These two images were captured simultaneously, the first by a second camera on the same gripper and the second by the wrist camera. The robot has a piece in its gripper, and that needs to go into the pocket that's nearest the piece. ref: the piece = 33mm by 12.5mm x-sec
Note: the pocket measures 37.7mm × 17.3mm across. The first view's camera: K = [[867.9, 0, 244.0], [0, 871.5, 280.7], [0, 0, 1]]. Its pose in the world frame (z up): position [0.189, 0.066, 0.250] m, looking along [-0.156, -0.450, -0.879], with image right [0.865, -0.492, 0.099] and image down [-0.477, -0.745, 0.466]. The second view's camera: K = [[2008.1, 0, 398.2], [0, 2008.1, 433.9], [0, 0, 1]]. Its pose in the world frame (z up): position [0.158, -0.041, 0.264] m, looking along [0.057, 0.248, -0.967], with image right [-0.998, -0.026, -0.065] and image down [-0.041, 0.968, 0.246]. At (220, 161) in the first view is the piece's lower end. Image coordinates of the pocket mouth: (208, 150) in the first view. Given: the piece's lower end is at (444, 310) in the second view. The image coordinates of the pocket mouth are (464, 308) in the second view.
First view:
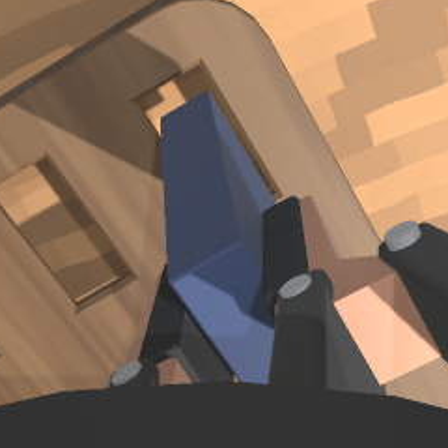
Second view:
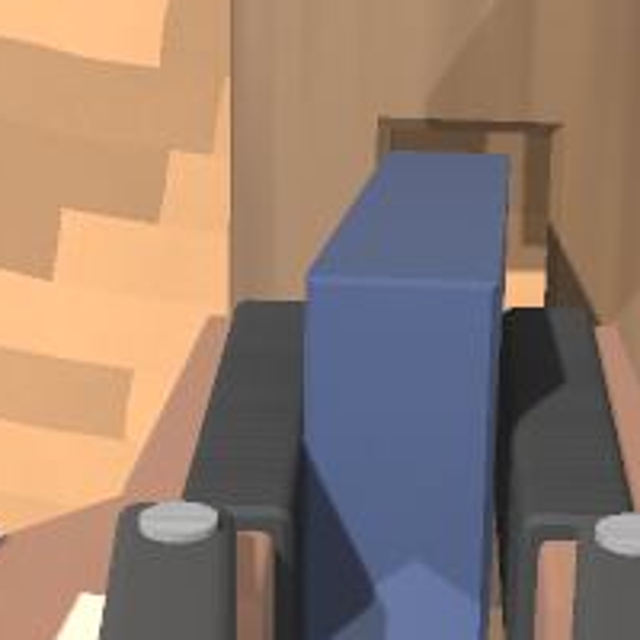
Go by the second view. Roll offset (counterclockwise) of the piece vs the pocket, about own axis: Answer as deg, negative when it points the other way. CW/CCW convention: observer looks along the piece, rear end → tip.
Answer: 0
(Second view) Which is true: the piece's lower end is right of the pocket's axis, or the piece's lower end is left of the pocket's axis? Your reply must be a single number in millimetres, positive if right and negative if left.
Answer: -2
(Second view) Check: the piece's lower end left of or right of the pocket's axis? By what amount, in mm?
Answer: left, 2 mm
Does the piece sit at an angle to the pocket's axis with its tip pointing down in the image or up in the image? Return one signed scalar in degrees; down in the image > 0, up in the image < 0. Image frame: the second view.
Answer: 0
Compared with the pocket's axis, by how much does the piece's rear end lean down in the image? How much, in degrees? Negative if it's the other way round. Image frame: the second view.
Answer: 0
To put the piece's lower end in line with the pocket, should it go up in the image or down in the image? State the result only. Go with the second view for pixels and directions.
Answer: down
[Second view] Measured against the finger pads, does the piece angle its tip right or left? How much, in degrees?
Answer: right, 3°
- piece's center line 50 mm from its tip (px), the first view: (240, 257)
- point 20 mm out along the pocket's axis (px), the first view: (214, 180)
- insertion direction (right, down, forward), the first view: [-0.10, -0.47, 0.88]
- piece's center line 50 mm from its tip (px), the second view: (418, 422)
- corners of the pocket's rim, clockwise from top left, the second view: (389, 130), (552, 135), (536, 479), (381, 472)
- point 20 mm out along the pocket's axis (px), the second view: (457, 345)
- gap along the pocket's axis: 8 mm
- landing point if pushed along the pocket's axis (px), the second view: (447, 296)
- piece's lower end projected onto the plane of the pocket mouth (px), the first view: (218, 150)
